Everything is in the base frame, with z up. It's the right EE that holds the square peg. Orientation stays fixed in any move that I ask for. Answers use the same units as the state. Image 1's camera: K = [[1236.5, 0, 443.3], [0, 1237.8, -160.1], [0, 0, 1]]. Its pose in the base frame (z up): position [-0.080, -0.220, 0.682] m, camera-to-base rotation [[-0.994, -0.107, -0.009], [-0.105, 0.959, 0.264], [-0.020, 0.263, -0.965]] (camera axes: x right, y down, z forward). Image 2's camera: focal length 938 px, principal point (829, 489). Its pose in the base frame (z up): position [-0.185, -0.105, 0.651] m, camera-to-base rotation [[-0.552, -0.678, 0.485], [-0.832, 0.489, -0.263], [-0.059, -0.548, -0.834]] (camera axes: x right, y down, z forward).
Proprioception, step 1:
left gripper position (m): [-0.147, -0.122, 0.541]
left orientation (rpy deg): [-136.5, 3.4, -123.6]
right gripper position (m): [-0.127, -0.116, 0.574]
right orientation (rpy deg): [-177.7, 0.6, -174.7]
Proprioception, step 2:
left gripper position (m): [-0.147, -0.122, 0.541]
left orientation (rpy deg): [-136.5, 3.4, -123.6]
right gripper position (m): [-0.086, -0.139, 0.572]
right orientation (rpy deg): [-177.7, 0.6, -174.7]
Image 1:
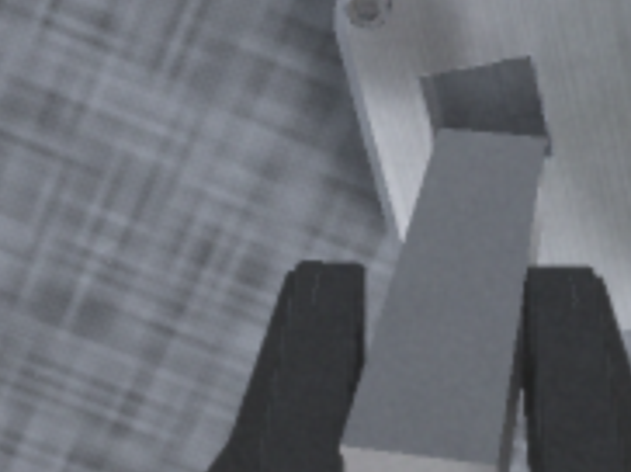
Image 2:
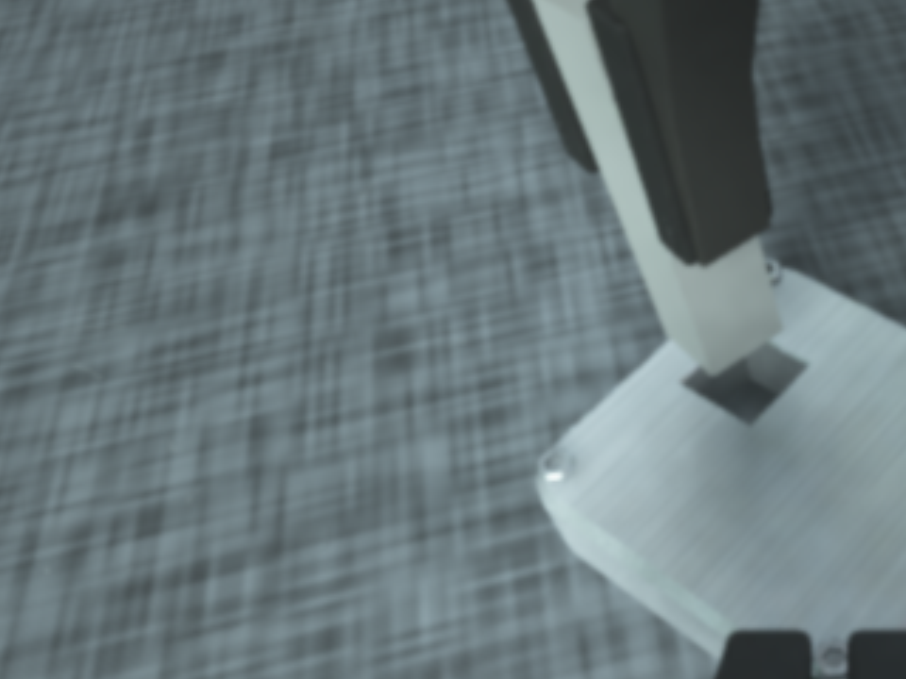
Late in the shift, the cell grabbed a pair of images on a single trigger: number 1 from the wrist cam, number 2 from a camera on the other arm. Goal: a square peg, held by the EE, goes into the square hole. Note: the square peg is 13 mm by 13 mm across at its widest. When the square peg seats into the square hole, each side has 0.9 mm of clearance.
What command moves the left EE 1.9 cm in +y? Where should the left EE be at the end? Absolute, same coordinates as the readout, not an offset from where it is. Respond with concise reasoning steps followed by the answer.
Now at [-0.147, -0.122, 0.541]
Move by [0.000, 0.019, 0.000]
x: -0.147 + 0.000 = -0.147
y: -0.122 + 0.019 = -0.103
z: 0.541 + 0.000 = 0.541
Final answer: [-0.147, -0.103, 0.541]

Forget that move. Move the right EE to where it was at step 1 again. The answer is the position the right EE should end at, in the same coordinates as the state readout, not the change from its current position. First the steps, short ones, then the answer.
Now at [-0.086, -0.139, 0.572]
Move by [-0.041, 0.023, 0.002]
x: -0.086 - 0.041 = -0.127
y: -0.139 + 0.023 = -0.116
z: 0.572 + 0.002 = 0.574
Final answer: [-0.127, -0.116, 0.574]

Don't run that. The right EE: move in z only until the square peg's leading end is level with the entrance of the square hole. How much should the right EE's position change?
[0.000, 0.000, -0.011]
